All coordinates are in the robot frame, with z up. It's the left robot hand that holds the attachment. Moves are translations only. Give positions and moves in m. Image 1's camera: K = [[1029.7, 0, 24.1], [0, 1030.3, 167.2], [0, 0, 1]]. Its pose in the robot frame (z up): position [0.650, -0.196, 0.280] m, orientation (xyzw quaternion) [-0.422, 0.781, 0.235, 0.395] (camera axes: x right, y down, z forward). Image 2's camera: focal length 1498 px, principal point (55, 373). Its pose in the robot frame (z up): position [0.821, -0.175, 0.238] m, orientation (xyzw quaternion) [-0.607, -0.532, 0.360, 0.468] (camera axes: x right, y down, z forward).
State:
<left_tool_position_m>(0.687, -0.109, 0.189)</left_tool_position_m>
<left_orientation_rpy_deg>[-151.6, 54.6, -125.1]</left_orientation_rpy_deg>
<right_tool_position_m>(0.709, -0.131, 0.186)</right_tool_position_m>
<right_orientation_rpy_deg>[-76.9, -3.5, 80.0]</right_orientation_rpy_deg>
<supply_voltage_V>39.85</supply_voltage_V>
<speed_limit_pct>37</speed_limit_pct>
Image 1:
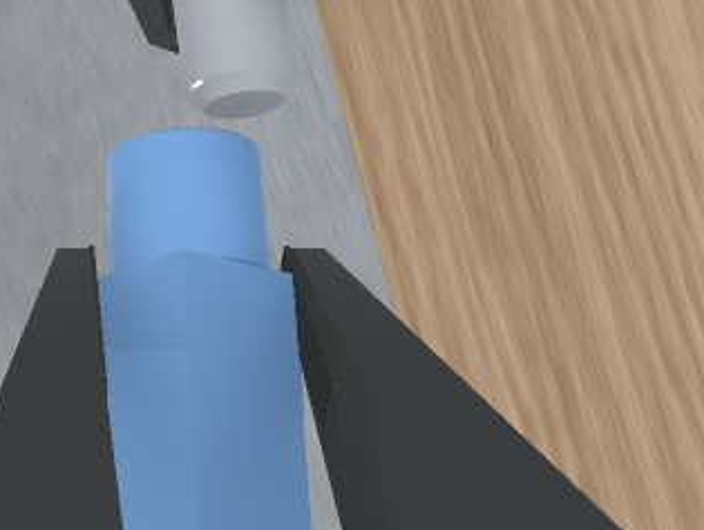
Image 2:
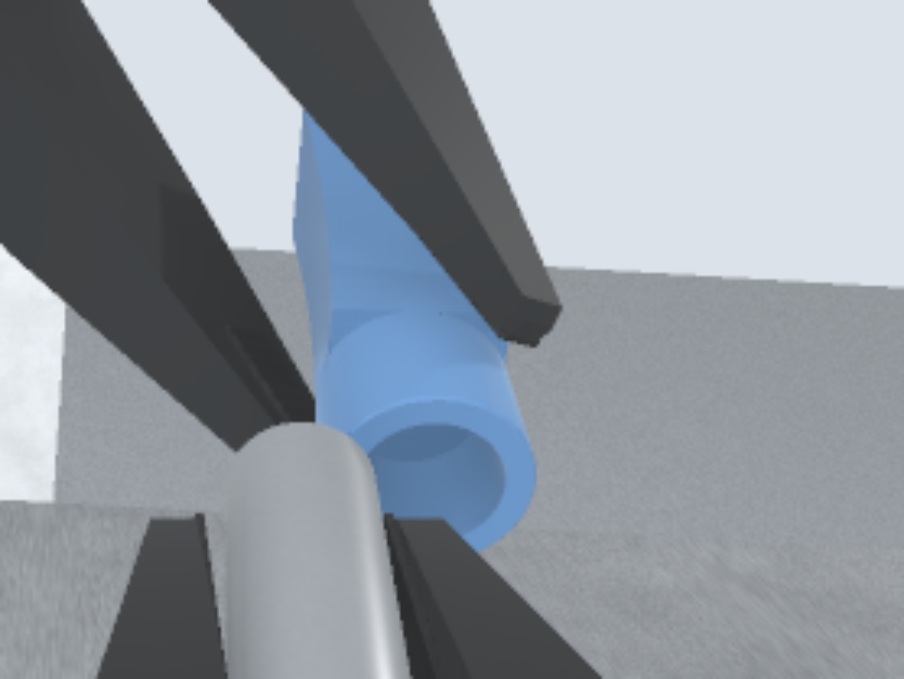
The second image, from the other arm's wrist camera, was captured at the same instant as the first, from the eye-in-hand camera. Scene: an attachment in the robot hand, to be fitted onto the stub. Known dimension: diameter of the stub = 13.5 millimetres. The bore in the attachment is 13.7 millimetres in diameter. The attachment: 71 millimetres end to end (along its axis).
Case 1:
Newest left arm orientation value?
[-151.6, 54.6, -125.1]
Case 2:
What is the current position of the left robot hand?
(0.687, -0.109, 0.189)
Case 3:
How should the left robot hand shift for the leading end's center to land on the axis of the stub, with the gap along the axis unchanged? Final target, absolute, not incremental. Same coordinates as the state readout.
(0.684, -0.121, 0.190)
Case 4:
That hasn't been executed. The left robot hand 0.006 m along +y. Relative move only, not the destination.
(0.000, 0.006, 0.000)
